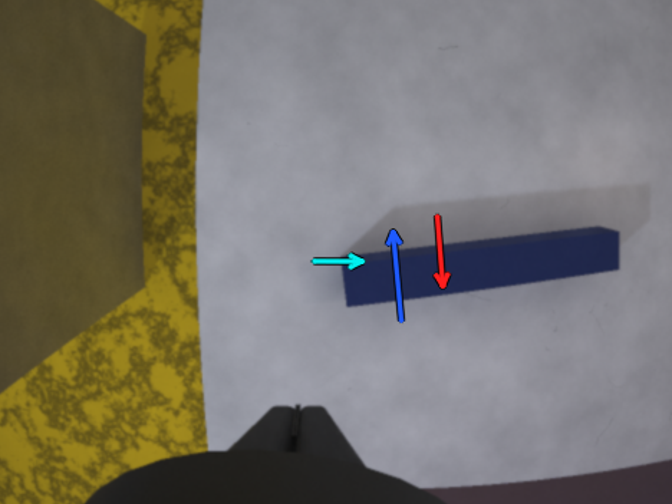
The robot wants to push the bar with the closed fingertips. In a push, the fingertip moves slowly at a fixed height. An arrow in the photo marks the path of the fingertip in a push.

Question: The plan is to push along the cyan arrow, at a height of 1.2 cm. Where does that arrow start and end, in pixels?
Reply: From [314, 261] to [361, 261]

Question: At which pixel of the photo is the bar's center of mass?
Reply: [487, 263]

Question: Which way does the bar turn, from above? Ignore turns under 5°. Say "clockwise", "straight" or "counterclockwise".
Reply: straight
